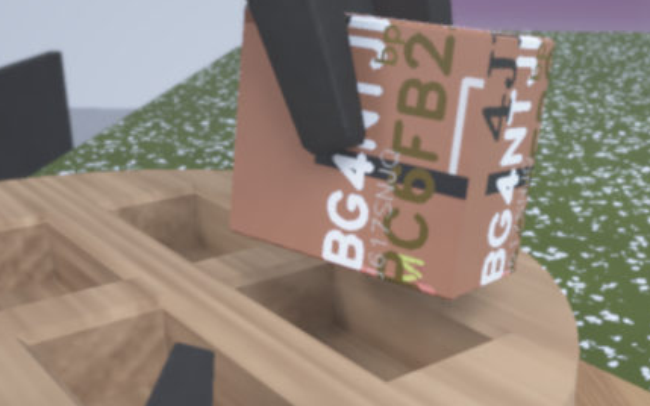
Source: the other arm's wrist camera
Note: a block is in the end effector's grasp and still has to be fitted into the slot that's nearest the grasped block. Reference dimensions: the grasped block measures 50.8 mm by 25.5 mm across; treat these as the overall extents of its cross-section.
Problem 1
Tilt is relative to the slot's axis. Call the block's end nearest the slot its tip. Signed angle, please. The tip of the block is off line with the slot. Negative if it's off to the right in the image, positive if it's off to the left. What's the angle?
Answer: 6°
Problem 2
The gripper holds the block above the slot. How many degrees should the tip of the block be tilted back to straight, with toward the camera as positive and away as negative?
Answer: -5°
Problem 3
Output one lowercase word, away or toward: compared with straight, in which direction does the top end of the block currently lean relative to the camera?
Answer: away
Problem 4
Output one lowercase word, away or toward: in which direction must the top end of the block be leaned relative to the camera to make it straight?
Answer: toward
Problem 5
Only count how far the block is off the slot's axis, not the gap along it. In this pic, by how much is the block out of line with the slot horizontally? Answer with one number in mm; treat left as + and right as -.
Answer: -2.5 mm
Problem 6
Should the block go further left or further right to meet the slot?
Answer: left
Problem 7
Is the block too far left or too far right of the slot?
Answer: right
